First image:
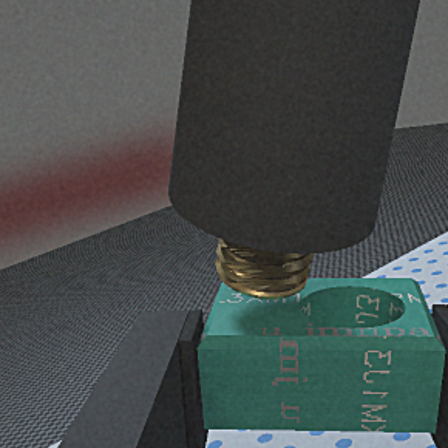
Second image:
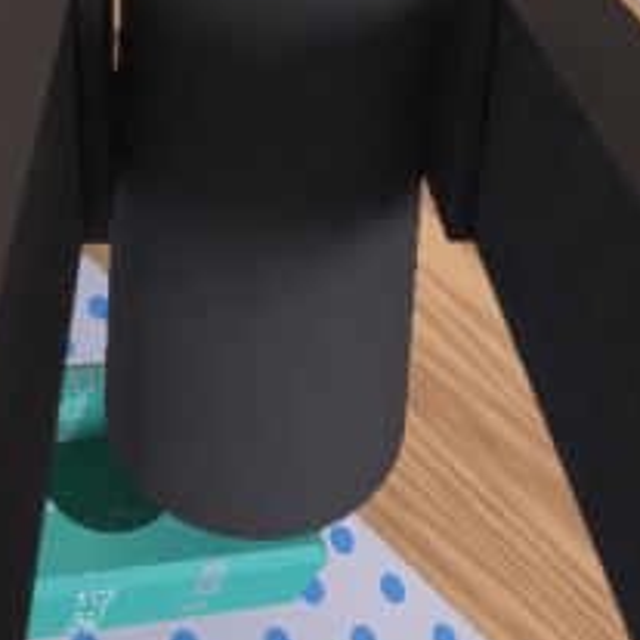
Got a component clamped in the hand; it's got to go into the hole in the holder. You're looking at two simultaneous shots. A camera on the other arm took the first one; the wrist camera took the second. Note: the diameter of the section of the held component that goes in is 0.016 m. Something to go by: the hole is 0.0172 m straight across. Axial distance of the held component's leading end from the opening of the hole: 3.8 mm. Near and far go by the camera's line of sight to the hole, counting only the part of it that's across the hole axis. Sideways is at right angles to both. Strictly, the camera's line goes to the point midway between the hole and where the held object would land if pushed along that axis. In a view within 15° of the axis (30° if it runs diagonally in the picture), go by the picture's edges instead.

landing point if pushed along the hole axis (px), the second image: (242, 479)

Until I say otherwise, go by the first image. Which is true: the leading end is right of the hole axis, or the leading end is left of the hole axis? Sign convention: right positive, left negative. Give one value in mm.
-14.9

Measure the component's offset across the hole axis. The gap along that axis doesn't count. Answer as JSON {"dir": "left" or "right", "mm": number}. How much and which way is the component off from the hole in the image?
{"dir": "left", "mm": 14.9}
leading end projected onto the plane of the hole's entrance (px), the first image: (262, 295)
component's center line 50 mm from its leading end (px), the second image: (267, 153)
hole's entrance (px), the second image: (110, 457)
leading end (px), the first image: (261, 275)
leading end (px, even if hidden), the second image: (250, 466)
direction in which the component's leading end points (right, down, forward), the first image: [-0.14, 0.77, 0.62]
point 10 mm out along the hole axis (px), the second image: (126, 419)
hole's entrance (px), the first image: (352, 305)

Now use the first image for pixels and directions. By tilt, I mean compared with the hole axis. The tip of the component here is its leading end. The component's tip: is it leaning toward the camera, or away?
away

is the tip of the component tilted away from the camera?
yes

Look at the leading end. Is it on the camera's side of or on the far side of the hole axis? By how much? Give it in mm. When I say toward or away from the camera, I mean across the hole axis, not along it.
far side, 4.4 mm

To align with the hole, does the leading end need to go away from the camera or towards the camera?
towards

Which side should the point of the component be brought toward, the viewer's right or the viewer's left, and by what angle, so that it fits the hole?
The viewer's right, 11°

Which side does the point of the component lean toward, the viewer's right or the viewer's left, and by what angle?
The viewer's left, 11°
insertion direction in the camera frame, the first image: [0.03, 0.88, 0.47]
